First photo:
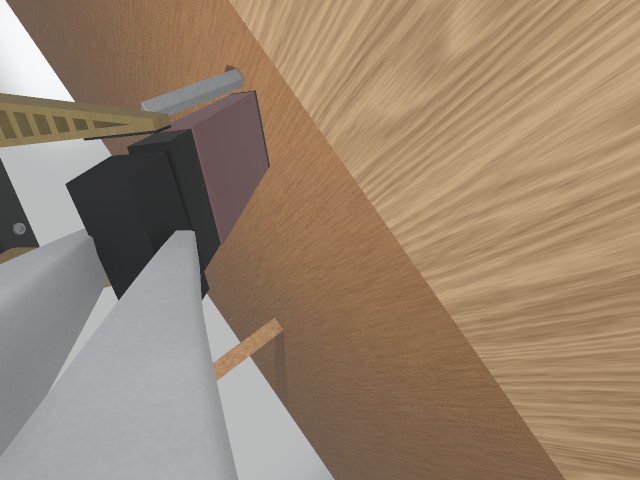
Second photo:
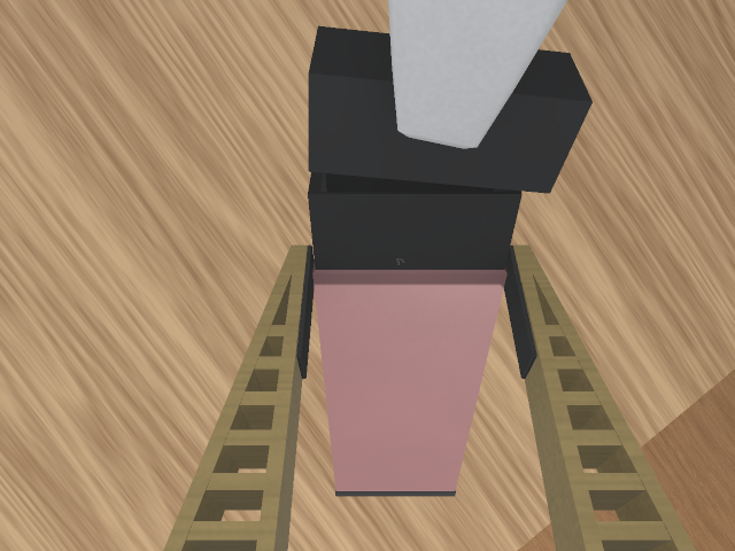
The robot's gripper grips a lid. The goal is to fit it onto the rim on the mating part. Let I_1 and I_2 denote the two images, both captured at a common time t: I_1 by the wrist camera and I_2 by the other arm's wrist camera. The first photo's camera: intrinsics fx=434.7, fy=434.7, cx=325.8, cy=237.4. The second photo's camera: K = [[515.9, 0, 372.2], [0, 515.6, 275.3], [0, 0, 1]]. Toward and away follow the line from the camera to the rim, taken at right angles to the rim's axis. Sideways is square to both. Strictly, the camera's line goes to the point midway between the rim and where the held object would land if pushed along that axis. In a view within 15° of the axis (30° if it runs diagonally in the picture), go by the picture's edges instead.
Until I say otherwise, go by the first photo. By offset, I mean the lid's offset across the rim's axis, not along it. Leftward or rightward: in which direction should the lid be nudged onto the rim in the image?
Leftward
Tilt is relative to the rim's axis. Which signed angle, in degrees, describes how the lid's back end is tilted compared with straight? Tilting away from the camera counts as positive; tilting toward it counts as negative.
+9°
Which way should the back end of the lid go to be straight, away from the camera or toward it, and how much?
Toward the camera, 9 degrees.
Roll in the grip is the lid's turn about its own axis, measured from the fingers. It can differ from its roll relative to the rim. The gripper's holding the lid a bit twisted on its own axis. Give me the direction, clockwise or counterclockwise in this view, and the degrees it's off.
Counterclockwise, 10°
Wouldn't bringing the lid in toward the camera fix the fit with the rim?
Yes
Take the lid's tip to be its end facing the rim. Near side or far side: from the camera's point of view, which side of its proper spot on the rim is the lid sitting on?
Far side
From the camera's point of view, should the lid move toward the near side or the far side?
Toward the near side.
